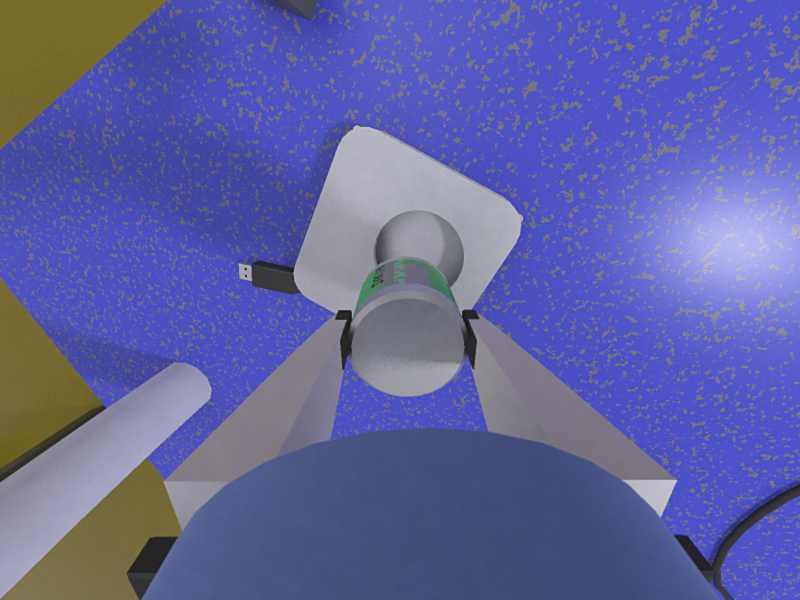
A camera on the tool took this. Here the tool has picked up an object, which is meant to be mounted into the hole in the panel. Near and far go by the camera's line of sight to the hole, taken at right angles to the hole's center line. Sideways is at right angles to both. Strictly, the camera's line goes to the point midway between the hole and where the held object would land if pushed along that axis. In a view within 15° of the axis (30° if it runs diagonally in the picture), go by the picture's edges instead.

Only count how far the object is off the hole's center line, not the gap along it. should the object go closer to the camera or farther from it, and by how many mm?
closer to the camera, 9 mm
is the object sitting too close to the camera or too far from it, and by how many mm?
too far from the camera, 9 mm
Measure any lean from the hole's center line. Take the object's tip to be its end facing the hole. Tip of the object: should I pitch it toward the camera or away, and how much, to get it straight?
Toward, 5°
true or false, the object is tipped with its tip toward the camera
false
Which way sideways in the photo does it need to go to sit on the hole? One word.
left
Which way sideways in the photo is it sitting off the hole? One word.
right
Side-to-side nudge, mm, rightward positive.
-5 mm
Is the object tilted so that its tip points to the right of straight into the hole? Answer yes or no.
no
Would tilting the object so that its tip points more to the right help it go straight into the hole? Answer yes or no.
yes
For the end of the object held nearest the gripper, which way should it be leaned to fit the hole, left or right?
left
